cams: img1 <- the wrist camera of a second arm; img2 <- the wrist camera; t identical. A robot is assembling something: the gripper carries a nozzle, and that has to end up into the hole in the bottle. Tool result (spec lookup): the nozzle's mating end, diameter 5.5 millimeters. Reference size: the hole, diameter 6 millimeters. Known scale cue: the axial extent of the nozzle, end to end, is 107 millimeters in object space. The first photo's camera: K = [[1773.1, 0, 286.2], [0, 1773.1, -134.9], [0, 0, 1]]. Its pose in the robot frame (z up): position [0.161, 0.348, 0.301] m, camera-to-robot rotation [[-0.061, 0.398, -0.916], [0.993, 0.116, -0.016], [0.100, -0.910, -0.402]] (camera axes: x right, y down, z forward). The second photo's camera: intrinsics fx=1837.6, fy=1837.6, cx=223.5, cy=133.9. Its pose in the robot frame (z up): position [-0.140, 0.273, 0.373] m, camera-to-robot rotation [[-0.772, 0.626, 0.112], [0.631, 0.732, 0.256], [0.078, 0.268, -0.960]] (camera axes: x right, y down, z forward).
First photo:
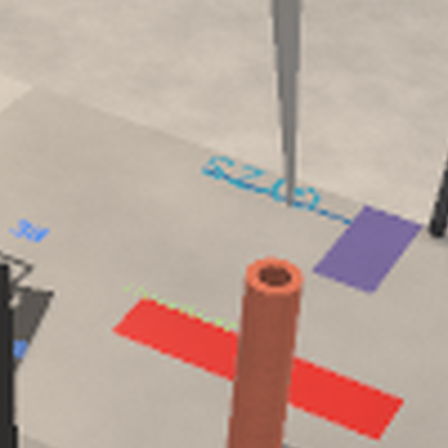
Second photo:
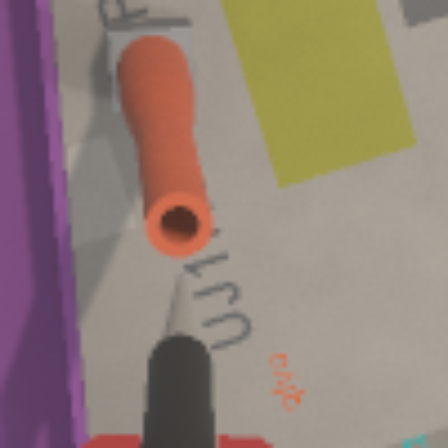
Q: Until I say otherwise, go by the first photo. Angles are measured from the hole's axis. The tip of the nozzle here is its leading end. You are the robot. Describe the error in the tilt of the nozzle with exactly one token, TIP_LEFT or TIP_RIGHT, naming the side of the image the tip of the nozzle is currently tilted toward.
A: TIP_RIGHT
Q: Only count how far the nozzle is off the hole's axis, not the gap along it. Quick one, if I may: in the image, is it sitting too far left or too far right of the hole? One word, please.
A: right
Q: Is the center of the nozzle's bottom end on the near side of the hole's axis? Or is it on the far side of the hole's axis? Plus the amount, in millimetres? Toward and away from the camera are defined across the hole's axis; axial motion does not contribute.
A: 2 mm to the near side
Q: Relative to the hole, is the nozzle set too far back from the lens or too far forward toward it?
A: Too far forward toward the lens, 2 mm.
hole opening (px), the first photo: (274,276)
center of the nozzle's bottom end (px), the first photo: (290,205)
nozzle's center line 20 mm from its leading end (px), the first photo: (288,102)
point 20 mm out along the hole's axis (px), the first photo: (285,180)
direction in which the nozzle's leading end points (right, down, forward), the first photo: [0.02, 0.93, 0.38]
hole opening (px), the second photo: (179,225)
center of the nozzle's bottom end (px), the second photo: (181,276)
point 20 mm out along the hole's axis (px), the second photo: (187,270)
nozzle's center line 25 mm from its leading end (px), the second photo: (180,322)
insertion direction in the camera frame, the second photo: [-0.08, -0.27, 0.96]
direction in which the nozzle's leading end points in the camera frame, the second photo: [-0.02, -0.16, 0.99]
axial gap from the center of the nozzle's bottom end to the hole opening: 16 mm
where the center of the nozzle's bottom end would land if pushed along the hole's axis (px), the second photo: (175,239)
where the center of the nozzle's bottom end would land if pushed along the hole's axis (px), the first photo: (281,283)
